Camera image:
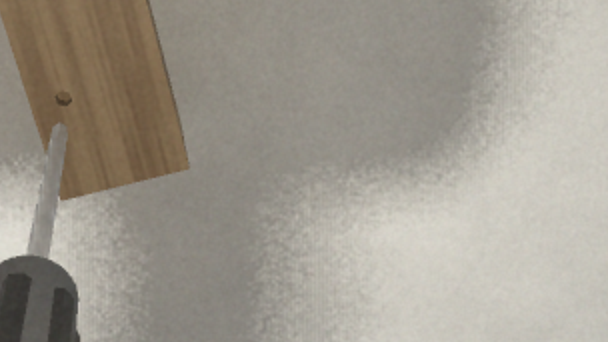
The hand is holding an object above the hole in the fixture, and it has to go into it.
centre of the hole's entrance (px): [63, 98]
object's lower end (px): [60, 130]
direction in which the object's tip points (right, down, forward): [0.01, -0.40, 0.92]
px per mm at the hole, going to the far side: 4.0
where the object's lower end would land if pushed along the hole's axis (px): [64, 103]

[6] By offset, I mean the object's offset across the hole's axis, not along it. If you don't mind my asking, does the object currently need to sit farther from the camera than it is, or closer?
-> closer

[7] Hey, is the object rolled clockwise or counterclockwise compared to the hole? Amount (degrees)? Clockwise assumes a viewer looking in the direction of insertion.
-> Hard to tell from this view: probably between 20 degrees clockwise and 12 degrees counterclockwise. I'd look again from closer, or from another side.
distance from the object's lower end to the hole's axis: 0.0011 m
